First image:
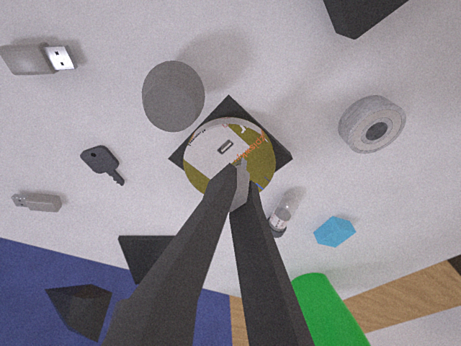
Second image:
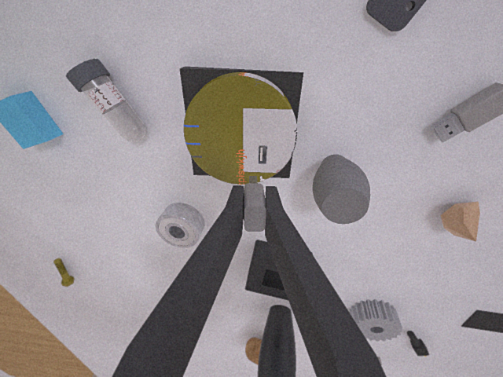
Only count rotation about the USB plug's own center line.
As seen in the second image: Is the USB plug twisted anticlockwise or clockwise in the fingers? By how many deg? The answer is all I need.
0 degrees

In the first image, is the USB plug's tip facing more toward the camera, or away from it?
away
